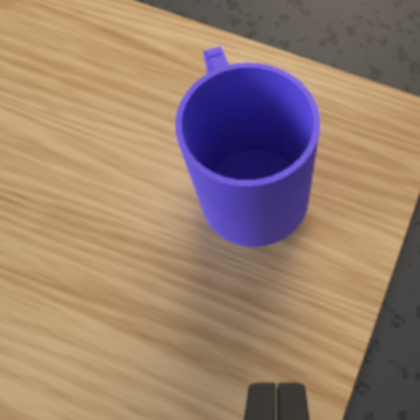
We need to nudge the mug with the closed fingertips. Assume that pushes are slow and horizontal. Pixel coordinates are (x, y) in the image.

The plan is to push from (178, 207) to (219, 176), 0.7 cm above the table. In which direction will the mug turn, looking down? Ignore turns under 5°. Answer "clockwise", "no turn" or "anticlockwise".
clockwise
